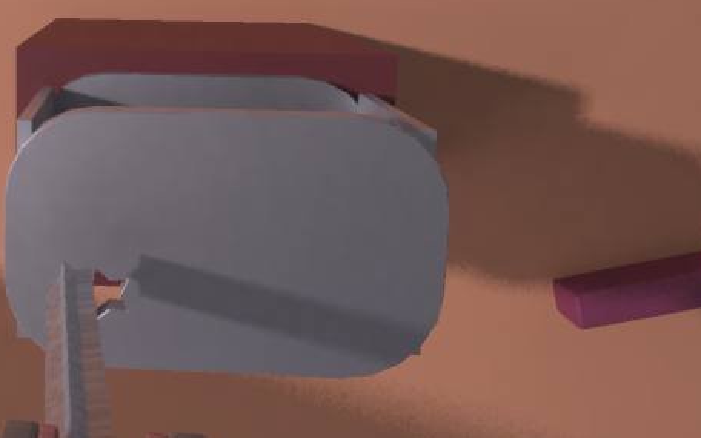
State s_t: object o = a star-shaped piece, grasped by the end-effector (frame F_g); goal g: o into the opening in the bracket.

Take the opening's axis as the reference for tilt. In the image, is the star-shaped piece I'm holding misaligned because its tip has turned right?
No
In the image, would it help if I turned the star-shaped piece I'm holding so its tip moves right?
Yes
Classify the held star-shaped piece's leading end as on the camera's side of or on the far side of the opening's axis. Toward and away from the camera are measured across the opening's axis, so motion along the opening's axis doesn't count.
camera's side
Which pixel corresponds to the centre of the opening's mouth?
(104, 294)
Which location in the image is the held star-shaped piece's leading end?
(70, 282)
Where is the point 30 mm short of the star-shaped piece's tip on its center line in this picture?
(77, 390)
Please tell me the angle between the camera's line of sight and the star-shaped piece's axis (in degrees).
28°
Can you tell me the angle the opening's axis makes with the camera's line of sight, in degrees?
29°
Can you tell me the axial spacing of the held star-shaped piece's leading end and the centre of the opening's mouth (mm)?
11.5 mm
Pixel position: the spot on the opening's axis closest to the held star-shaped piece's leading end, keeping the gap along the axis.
(101, 326)
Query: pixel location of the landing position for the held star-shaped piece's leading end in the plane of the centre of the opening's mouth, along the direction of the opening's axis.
(76, 254)
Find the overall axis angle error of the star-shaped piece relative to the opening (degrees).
8°
